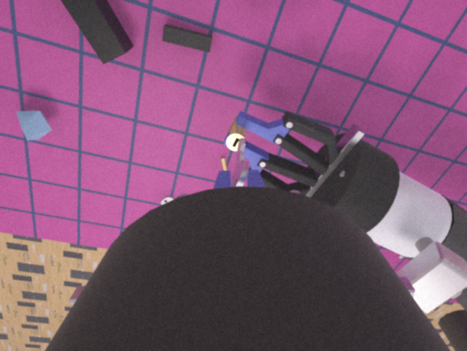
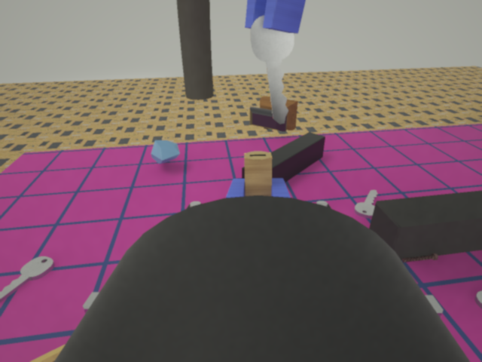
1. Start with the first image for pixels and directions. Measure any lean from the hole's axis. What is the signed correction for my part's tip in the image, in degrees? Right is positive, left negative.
1.5°

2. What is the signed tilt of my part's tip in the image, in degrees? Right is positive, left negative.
-1.5°

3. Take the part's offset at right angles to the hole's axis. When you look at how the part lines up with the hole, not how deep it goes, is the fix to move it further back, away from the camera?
Yes

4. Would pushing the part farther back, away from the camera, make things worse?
No

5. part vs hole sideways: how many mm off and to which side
3.8 mm, right

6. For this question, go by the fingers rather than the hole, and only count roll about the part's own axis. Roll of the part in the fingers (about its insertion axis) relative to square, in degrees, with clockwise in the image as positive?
26.3°

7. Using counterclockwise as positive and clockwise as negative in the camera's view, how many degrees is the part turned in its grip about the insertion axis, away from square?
-26.3°

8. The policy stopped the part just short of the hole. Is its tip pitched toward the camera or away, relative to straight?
Its tip is pitched toward the camera.
